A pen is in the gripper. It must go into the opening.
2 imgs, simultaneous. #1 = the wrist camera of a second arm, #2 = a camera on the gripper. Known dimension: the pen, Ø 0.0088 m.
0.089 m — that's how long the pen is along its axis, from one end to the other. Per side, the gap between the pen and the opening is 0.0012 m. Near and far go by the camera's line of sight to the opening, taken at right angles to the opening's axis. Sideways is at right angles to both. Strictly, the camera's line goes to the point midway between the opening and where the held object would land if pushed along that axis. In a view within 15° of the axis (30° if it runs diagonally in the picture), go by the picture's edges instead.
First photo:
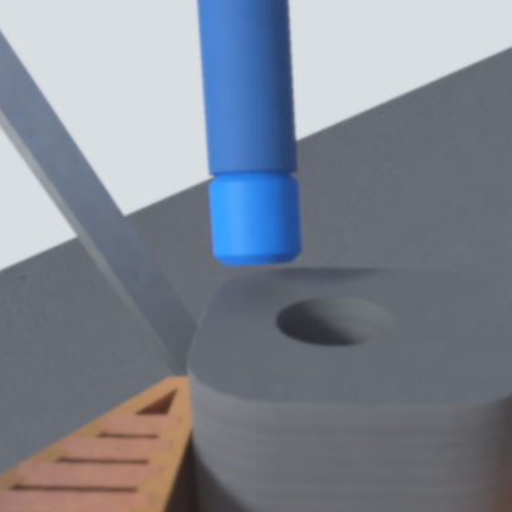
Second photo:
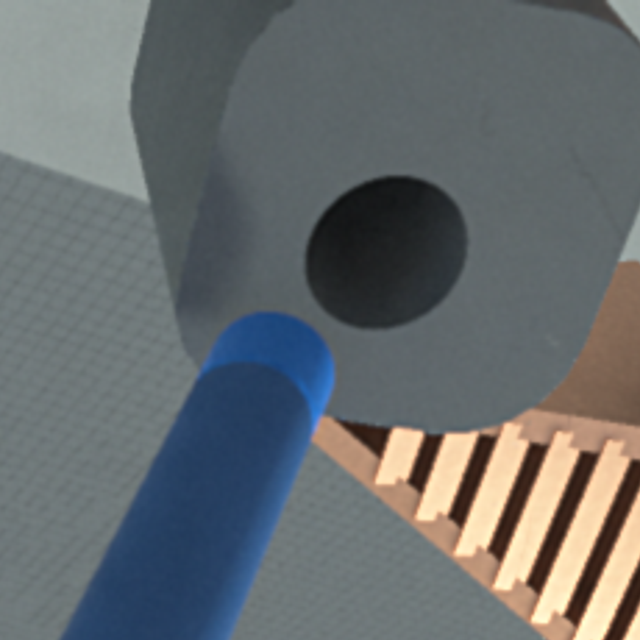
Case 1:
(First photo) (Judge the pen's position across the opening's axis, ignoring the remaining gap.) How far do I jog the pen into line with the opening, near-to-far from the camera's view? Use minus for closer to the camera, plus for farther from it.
-6.8 mm

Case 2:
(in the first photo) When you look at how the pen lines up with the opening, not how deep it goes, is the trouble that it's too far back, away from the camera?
Yes

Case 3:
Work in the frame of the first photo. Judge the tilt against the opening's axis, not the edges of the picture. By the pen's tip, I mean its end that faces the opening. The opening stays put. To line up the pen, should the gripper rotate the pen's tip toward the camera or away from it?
Rotate the tip 19° away from the camera.

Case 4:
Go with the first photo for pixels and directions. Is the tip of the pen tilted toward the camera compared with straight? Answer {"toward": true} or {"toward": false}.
{"toward": true}

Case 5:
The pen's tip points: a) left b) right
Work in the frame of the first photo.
b

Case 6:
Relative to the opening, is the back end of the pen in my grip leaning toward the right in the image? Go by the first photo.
No
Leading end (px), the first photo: (258, 263)
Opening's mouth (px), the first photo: (334, 320)
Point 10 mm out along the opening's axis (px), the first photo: (334, 219)
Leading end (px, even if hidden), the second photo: (274, 364)
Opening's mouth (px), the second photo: (386, 254)
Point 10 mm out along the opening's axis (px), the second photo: (413, 318)
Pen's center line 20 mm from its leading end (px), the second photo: (209, 502)
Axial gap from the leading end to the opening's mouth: 3.2 mm
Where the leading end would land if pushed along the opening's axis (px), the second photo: (268, 343)
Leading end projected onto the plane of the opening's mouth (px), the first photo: (259, 293)
